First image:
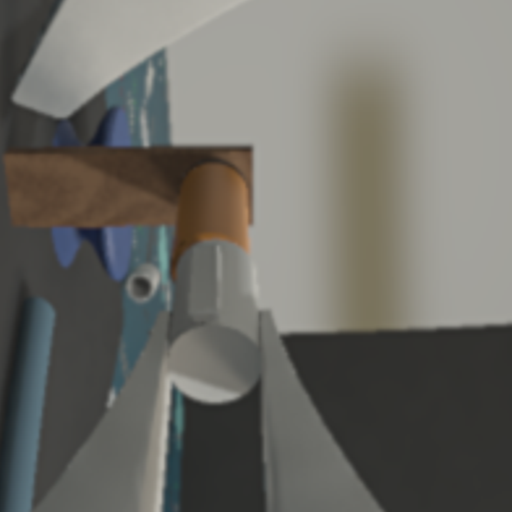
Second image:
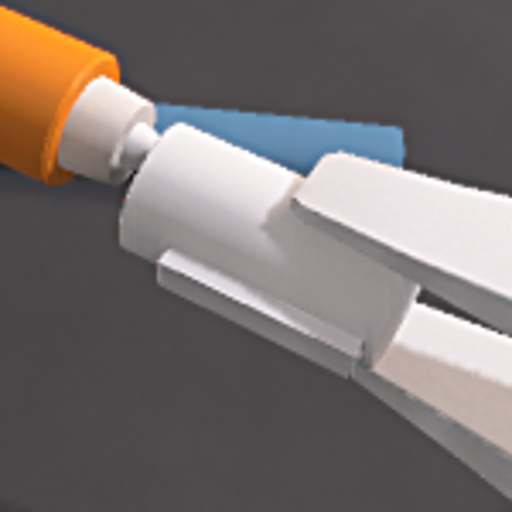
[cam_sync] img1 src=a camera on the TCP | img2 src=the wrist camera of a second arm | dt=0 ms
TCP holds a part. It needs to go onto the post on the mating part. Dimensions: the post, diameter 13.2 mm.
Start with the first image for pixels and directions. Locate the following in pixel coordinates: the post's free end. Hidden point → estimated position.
(208, 296)

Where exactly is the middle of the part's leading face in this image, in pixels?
(216, 274)

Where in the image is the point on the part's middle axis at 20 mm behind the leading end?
(215, 323)

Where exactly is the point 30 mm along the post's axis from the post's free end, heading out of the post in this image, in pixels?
(204, 375)

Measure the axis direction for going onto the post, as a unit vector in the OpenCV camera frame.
[-0.02, -0.34, 0.94]

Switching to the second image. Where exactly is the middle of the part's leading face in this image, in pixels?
(152, 186)

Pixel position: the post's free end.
(164, 160)

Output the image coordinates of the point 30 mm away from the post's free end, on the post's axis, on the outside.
(377, 259)

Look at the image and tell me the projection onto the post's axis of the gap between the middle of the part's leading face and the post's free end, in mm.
2

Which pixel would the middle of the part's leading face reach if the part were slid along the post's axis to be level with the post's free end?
(140, 180)

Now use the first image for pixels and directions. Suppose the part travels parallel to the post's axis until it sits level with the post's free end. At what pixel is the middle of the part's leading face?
(216, 270)

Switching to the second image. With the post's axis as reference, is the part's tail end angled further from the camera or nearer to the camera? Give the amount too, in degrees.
0°

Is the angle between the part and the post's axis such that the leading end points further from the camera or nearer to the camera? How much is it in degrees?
0°

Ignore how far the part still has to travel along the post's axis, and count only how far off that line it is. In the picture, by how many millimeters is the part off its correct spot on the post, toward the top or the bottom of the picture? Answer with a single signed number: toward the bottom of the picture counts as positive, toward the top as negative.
+4 mm

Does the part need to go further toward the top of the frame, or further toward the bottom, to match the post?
Further toward the top

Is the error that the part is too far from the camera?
No

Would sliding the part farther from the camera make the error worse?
No

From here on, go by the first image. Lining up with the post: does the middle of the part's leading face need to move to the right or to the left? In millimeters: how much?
2 mm left

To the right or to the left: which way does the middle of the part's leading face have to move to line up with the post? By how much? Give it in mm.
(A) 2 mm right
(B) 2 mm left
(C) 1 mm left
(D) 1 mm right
B
